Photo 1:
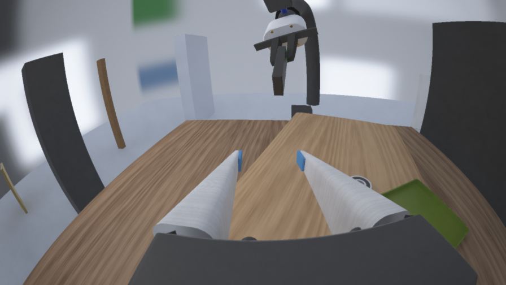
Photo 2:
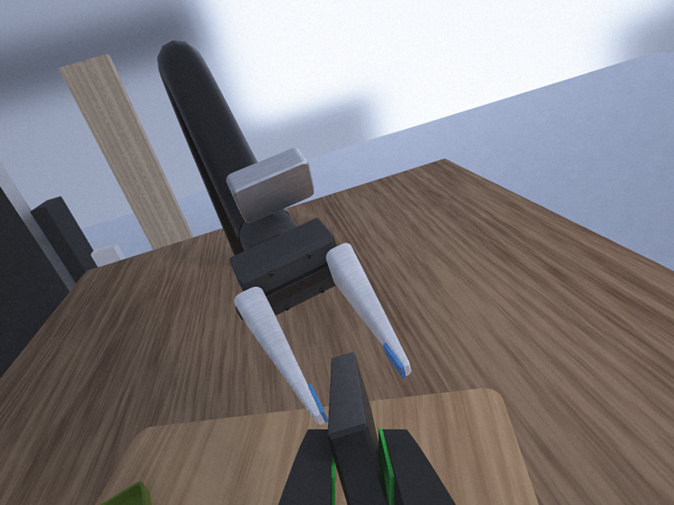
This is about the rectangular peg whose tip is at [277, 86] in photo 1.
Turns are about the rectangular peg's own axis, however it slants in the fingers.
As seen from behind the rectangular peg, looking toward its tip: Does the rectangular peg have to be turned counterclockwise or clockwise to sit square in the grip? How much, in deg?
clockwise, 16.3 degrees
